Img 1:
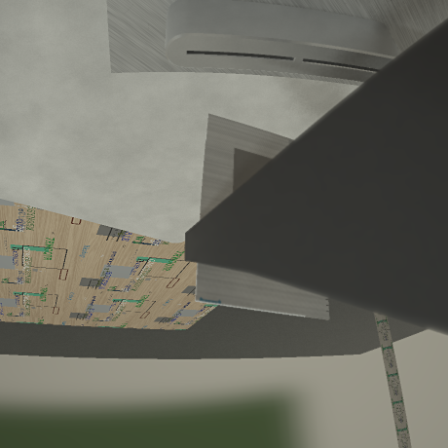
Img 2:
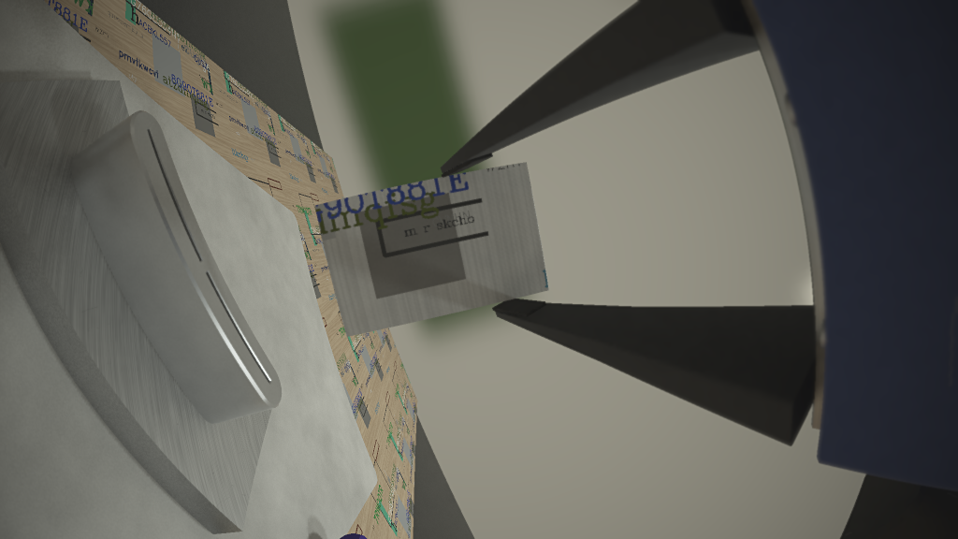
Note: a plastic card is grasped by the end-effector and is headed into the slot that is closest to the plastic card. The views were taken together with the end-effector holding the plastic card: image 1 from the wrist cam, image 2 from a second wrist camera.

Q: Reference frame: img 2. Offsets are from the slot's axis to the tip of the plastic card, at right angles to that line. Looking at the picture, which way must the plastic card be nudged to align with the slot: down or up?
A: Down
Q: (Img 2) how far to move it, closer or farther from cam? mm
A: closer, 5.2 mm
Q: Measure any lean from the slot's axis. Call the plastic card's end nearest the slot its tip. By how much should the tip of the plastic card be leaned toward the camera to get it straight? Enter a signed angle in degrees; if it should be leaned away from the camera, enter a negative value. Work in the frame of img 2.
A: -2°
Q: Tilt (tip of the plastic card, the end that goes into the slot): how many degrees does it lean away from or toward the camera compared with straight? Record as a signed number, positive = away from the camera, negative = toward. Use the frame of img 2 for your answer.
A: -2°
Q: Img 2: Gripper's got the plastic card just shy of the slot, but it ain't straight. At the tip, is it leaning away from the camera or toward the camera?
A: Toward
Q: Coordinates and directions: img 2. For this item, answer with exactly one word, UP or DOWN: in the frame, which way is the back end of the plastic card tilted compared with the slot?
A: DOWN
